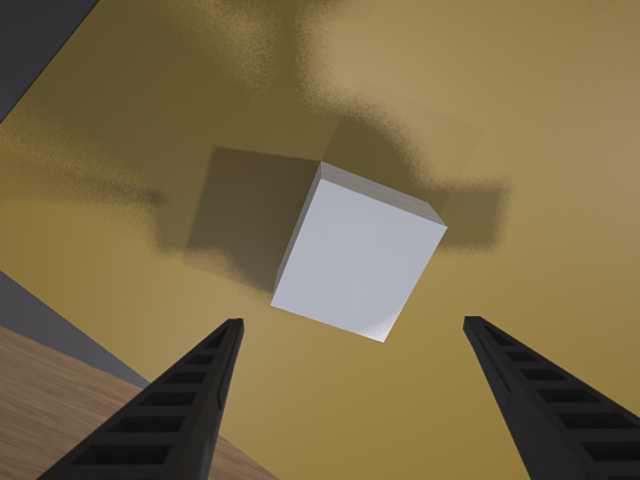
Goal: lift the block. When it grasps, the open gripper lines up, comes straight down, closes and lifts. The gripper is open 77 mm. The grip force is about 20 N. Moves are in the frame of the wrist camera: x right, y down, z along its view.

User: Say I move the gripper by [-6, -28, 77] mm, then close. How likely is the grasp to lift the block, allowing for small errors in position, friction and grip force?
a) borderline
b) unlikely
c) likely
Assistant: b

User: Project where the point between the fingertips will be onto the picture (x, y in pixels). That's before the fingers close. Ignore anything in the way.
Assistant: [330, 243]

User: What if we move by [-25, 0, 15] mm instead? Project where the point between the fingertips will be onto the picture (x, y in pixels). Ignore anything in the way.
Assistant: [285, 315]

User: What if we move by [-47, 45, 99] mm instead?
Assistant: [261, 363]

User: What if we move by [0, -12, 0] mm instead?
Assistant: [353, 290]

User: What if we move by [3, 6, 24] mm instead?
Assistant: [356, 325]

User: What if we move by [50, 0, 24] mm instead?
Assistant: [468, 311]

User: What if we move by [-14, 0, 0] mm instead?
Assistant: [314, 323]

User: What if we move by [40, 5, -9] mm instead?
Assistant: [478, 345]

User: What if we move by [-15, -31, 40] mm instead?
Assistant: [313, 236]
